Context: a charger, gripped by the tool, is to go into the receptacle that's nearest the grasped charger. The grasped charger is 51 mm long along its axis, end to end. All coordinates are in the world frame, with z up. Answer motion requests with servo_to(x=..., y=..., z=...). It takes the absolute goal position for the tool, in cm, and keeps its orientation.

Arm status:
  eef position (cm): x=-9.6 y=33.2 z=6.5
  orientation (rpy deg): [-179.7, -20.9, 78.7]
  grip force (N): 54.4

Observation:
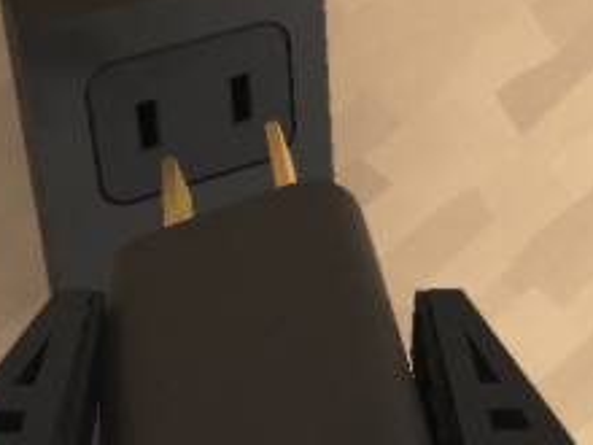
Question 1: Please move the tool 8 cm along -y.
servo_to(x=-9.6, y=25.2, z=6.5)
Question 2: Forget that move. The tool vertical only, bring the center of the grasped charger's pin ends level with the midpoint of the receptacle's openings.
servo_to(x=-9.6, y=33.2, z=5.1)
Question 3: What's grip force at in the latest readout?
54.4 N
